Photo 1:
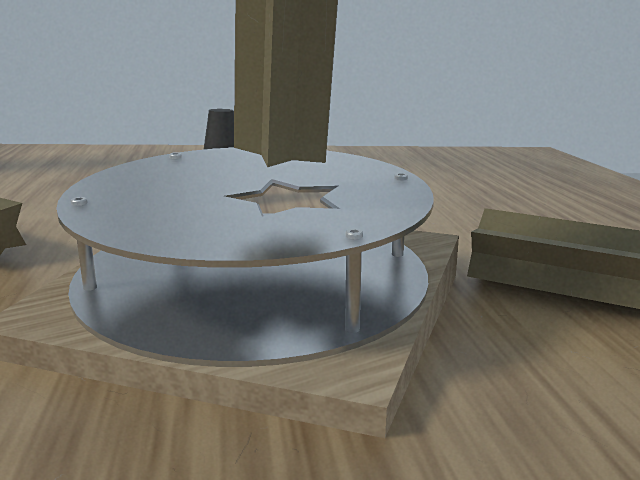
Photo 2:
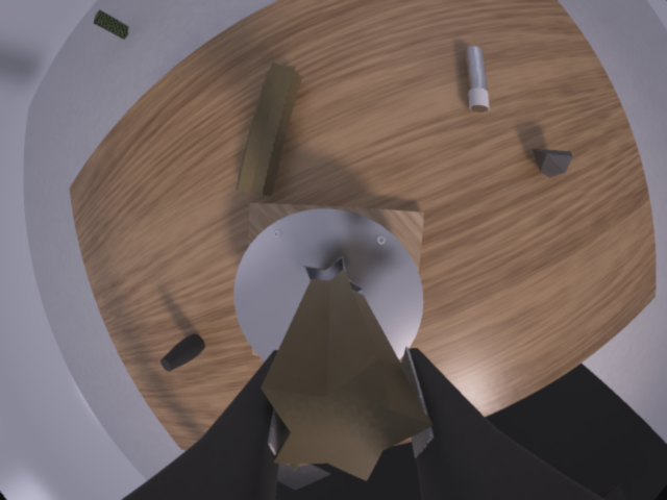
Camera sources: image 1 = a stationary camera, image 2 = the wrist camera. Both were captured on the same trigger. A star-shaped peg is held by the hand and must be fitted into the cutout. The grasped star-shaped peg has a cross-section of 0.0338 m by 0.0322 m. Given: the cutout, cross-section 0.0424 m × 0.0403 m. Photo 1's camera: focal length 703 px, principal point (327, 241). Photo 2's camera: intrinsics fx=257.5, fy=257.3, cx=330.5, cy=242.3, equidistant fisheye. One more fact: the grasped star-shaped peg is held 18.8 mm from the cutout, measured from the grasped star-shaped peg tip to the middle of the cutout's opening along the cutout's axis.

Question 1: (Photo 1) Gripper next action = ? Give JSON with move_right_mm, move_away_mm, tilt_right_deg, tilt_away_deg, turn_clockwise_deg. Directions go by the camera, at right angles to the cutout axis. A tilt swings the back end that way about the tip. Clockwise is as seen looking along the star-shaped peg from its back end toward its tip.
{"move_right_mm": 0.9, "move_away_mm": 4.9, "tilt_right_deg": -3, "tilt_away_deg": 7, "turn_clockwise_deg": 3}
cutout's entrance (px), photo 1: (287, 196)
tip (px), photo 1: (283, 150)
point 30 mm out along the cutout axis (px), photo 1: (286, 116)
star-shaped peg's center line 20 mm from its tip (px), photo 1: (286, 95)
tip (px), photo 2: (334, 295)
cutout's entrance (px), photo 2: (329, 287)
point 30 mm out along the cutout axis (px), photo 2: (324, 302)
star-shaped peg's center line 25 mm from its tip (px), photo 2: (335, 306)
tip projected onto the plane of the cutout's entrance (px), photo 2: (337, 287)
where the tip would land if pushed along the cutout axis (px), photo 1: (284, 200)
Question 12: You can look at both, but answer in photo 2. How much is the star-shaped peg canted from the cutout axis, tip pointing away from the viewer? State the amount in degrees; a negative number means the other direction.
7
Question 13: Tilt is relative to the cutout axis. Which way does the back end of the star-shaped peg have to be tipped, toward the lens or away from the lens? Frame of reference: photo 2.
Away from the lens
